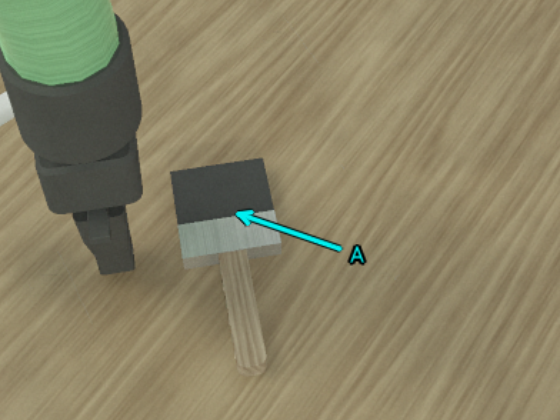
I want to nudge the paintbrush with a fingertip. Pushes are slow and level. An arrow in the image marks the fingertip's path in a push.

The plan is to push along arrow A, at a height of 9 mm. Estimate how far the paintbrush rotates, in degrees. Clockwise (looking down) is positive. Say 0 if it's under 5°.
-15

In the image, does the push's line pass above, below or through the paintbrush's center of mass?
Above it

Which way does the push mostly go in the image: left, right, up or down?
left
